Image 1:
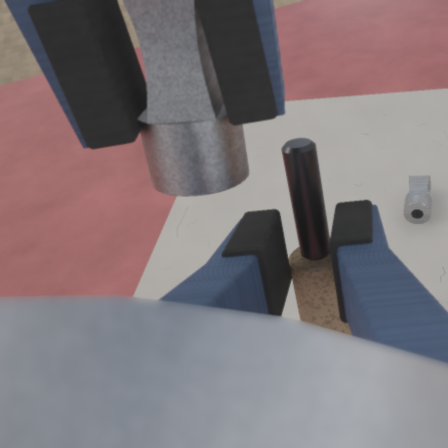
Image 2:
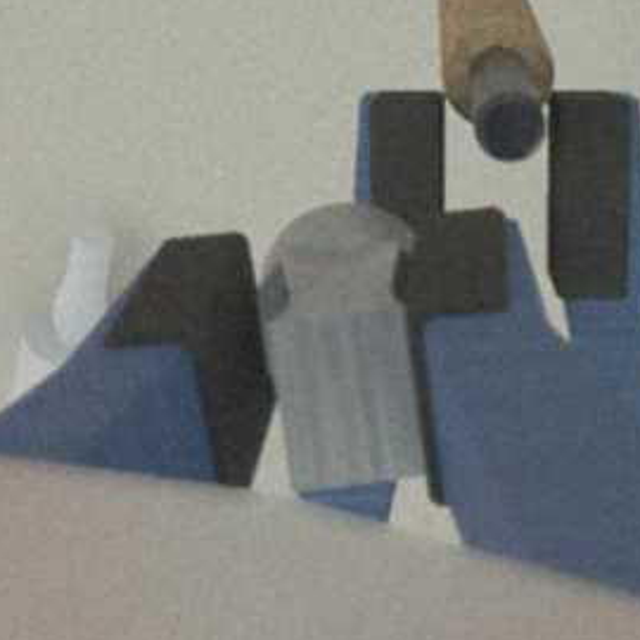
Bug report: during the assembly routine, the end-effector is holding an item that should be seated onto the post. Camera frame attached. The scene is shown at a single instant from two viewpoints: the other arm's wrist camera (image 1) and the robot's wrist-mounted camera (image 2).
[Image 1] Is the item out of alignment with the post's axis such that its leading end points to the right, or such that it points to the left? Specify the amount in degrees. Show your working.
Leading end at [201, 178]
30 mm back along its center line: [169, 8]
If it were straight, that would be at [156, 10]
The difference has a component of 12.7 px to the right
At about 6.28 px/mm, that's 12.7 / 6.28 = 2.0 mm
Its rear end leans asin(2.0 / 30) = 4° that way, so its leading end points to the left
Final answer: Left, 4 deg
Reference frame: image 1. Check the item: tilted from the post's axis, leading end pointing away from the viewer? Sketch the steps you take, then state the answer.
Leading end at [201, 178]
30 mm back along its center line: [169, 8]
If it were straight, that would be at [156, 10]
The difference has a component of 1.3 px away from the viewer
At about 0.98 px/mm, that's 1.3 / 0.98 = 1.3 mm
Its rear end leans asin(1.3 / 30) = 2° that way, so its leading end points toward the viewer
Final answer: No
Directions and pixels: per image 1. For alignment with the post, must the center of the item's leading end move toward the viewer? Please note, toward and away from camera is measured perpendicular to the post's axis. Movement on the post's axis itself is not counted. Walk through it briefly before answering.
Image 1: leading end at [201, 178], post at [297, 142]
Image 2: leading end at [348, 286], post at [510, 129]
Let g be the gap along the axis, d the offset away from image 1's camera, and s the offset to the right in image 1
s ≈ -20.1 mm
In image 1 it looks -4.0 mm out along the axis: 0.94 g + 0.35 d + 0.03 s = -4.0
In image 2 it looks 12.0 mm out along the axis: 0.23 g - 0.97 d = 12.0
Solving: g = 0.9 mm, d = -12.2 mm
Final answer: No
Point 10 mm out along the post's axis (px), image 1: [290, 96]
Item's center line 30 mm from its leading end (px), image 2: [348, 384]
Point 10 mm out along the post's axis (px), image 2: [516, 153]
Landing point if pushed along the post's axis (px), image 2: [348, 283]
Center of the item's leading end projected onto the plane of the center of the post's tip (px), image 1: [203, 182]
